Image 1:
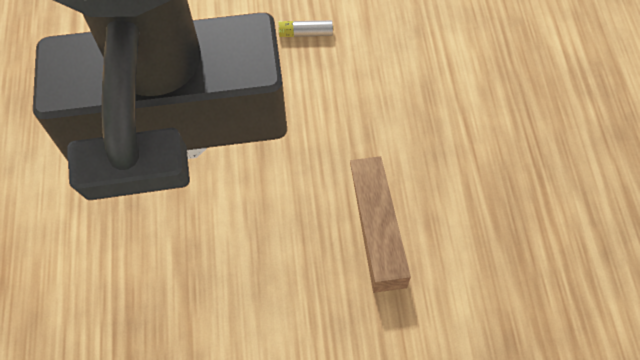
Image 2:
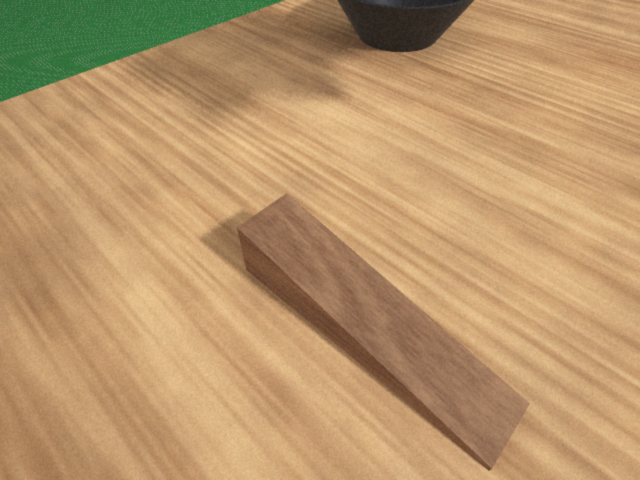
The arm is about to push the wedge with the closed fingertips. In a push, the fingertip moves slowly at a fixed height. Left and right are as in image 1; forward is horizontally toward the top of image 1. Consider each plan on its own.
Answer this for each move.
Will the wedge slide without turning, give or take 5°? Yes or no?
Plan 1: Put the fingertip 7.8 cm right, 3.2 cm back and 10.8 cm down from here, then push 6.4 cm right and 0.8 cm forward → No
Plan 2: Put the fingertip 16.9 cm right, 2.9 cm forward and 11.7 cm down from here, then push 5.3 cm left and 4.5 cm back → No
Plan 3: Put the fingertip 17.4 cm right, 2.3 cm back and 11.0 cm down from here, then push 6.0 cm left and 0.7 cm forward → No
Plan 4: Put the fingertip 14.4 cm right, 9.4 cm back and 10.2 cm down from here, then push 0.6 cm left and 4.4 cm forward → Yes
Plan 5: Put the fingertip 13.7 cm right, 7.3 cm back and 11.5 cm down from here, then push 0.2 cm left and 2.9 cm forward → Yes
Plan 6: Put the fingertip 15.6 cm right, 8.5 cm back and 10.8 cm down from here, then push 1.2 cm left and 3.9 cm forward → Yes
